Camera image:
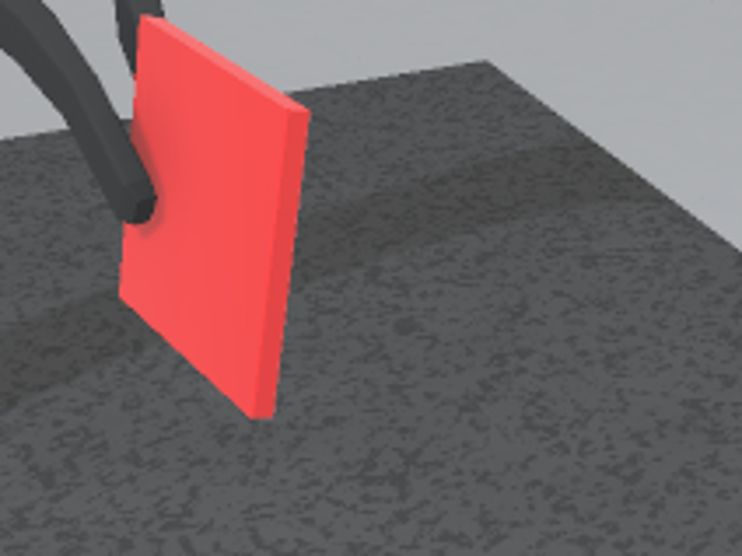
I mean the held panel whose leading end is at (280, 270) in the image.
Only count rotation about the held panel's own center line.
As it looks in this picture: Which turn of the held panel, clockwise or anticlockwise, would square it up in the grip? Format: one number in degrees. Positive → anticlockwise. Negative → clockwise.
16.6
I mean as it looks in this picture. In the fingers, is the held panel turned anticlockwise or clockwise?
Clockwise
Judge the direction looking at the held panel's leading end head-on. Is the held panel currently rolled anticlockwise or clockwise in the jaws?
Clockwise
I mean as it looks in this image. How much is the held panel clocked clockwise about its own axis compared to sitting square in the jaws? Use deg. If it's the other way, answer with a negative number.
16.6
